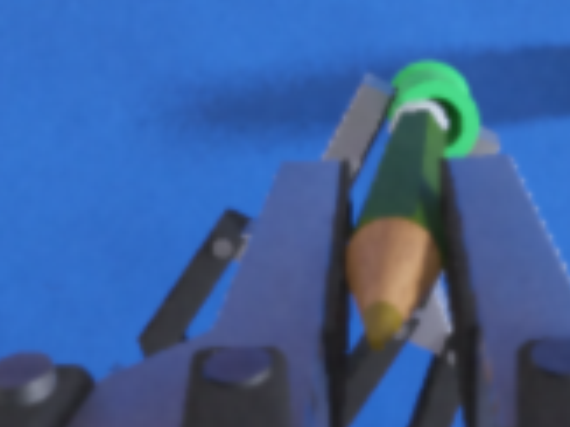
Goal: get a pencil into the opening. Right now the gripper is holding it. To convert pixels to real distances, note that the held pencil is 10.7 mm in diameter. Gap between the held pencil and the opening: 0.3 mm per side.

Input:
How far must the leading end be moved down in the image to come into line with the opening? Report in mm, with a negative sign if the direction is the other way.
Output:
0

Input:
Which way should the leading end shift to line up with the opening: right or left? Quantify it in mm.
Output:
Right, 3 mm

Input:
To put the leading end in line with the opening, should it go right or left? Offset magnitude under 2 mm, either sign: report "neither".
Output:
Right

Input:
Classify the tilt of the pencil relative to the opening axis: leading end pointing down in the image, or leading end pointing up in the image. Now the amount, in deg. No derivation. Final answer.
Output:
0°

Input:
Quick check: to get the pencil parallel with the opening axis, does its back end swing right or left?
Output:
Right

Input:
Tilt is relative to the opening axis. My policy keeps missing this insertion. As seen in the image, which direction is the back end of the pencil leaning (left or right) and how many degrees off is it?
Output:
Left, 3 degrees

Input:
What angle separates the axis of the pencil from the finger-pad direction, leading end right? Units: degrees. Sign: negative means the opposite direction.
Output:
3
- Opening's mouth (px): [435, 124]
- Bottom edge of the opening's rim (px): [435, 151]
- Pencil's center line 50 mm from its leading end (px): [411, 166]
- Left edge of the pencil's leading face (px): [397, 124]
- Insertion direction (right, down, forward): [0.03, -0.12, 0.99]

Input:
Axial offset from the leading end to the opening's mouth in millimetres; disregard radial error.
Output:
Hard to tell when looking along the axis: roughly 0 to 4 mm. A look from the side would settle it.
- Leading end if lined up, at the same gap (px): [436, 124]
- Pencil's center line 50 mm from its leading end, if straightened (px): [429, 164]
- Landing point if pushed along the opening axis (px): [419, 124]
